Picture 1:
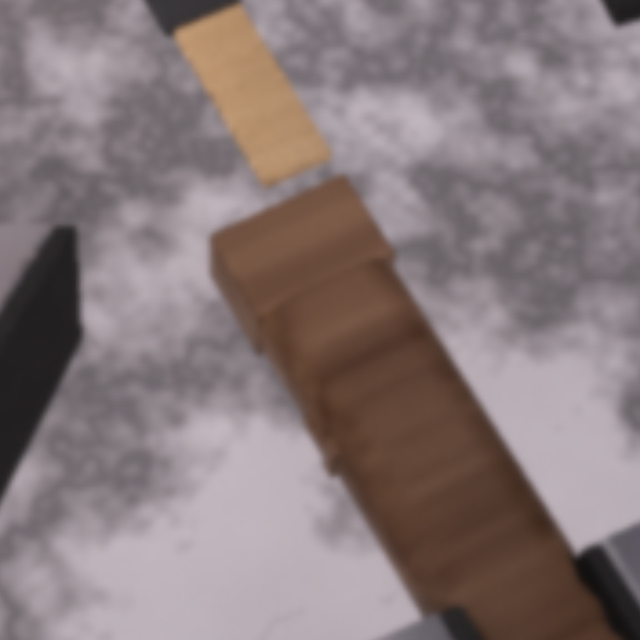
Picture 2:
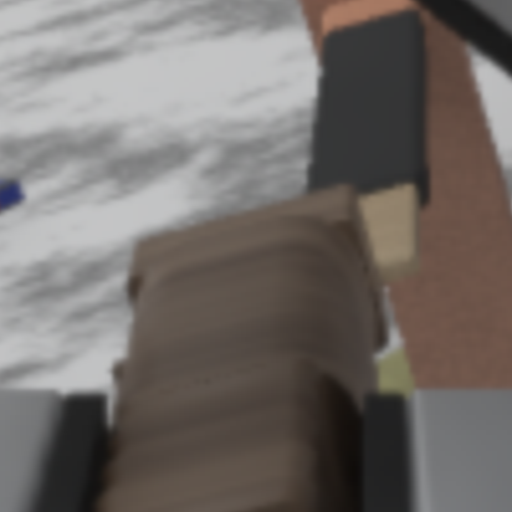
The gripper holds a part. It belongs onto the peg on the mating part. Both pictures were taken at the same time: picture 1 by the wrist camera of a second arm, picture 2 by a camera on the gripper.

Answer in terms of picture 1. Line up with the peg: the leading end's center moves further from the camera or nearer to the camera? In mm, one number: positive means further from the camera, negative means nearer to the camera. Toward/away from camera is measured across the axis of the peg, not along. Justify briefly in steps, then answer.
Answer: Picture 1: leading end at (276, 224), peg at (298, 172)
Picture 2: leading end at (261, 274), peg at (362, 279)
Let g be the gap along the axis, d the offset away from picture 1's camera, and s the offset to the right in picture 1
s ≈ -4.6 mm
In picture 1 it looks 3.2 mm out along the axis: 0.9 g + 0.44 d + 0.01 s = 3.2
In picture 2 it looks 0.0 mm out along the axis: 0.26 g + 0.8 d - 0.54 s = 0.0
Solving: g = 6.1 mm, d = -5.1 mm
Final answer: 5.1
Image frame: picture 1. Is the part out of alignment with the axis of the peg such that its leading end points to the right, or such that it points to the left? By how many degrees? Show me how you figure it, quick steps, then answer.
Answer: Leading end at (276, 224)
30 mm back along its center line: (430, 475)
If it were straight, that would be at (426, 477)
The difference has a component of 4.8 px to the right
At about 10.82 px/mm, that's 4.8 / 10.82 = 0.4 mm
Its rear end leans asin(0.4 / 30) = 1° that way, so its leading end points to the left
Final answer: left, 1°
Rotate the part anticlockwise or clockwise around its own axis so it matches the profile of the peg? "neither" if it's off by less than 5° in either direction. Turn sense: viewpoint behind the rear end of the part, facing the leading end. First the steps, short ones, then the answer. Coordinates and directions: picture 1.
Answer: Across its leading end, its midline runs from (208, 255) to (342, 193)
Matched to the peg, that would run from (208, 255) to (343, 192)
So it's rolled about 1° clockwise
Final answer: neither
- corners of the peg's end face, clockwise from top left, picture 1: (264, 183), (332, 153), (332, 161), (264, 191)
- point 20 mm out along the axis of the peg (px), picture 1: (394, 330)
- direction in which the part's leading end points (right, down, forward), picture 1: [-0.51, -0.79, 0.35]
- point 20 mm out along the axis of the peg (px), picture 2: (358, 362)
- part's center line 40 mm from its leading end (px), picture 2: (242, 456)
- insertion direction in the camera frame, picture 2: [0.01, -0.32, 0.95]
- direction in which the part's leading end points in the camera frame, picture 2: [0.00, -0.31, 0.95]
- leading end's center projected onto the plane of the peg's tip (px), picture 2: (264, 251)
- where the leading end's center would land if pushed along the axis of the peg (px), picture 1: (248, 176)
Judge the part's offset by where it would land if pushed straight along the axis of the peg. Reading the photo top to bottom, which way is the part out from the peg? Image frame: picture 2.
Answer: Toward the top
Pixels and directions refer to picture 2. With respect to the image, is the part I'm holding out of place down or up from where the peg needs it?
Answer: up
